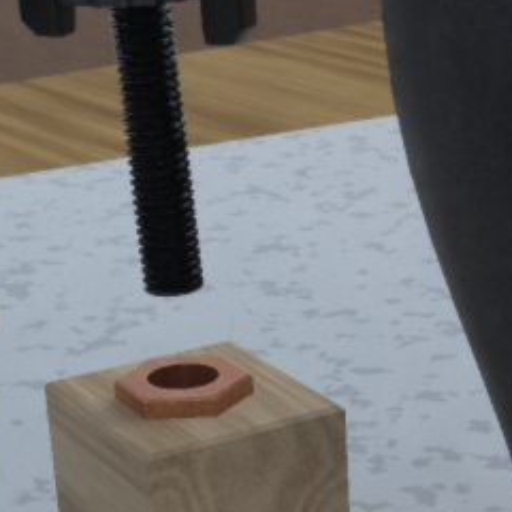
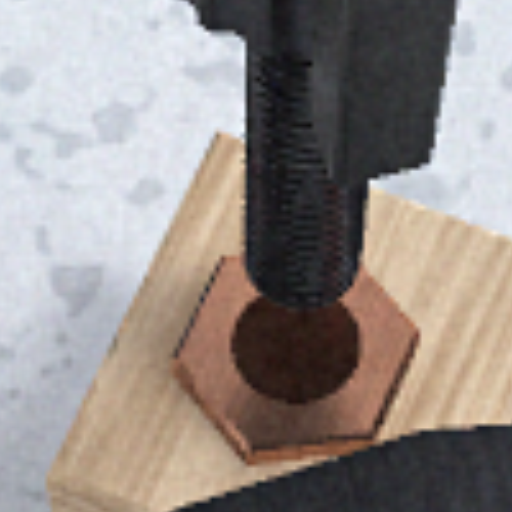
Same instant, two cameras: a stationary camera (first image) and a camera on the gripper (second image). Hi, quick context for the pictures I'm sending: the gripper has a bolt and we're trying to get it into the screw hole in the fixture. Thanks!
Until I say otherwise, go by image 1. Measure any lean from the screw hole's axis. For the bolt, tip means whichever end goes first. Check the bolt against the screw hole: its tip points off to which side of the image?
Right
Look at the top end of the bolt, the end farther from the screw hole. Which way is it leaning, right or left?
Left
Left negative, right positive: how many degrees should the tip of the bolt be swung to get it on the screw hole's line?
-2°
